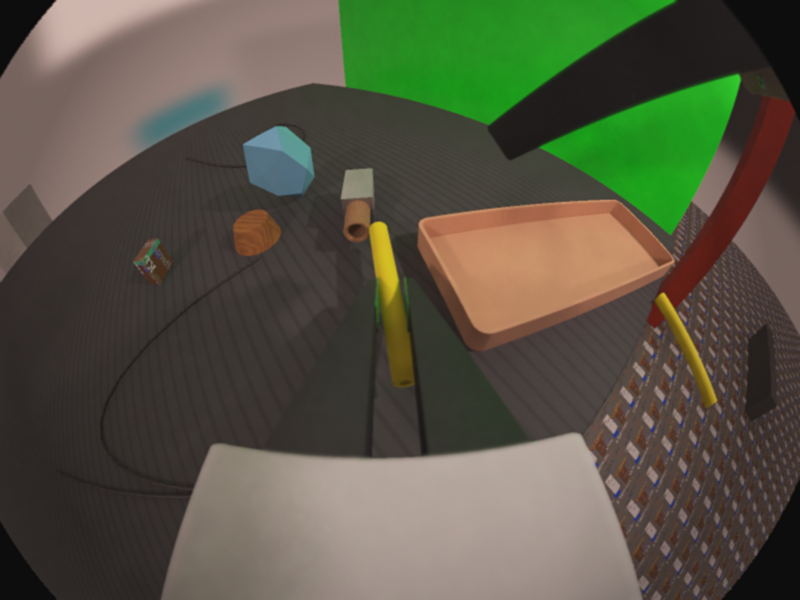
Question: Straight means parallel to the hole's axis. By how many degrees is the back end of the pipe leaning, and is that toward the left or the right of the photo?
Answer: 5°, toward the right.

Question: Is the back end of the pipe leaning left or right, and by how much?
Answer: Right, 5°

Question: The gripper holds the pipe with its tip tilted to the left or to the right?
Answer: The tip is tilted to the left.

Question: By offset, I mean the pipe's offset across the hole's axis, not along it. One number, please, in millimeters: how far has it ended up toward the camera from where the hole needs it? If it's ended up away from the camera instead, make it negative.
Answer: +4.4 mm

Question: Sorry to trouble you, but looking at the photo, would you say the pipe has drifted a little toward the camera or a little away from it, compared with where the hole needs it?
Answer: toward

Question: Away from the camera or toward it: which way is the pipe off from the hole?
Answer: toward

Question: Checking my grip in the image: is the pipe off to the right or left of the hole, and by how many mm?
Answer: Right, 14.7 mm

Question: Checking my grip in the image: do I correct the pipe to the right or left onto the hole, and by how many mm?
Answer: Left, 14.7 mm

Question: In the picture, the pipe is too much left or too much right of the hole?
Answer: Too much right
